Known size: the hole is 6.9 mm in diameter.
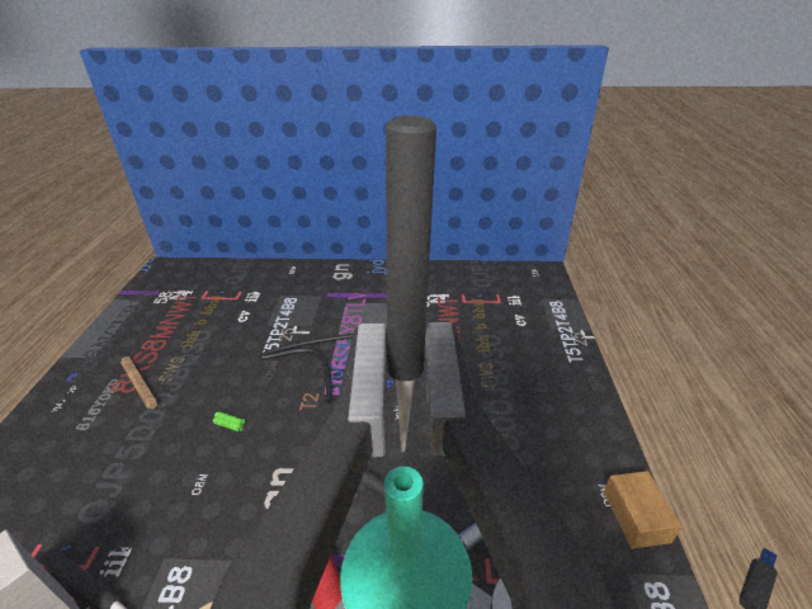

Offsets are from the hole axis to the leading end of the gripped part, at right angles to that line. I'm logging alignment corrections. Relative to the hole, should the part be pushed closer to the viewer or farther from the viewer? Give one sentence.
It should be pushed closer to the viewer.
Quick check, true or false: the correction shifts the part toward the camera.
True
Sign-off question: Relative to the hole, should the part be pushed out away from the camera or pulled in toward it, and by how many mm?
In toward the camera, 4.5 mm
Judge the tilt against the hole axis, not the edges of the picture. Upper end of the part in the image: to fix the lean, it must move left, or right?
left
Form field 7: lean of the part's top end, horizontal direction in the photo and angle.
Right, 2.0°
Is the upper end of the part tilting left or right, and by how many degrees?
Right, 2.0 degrees
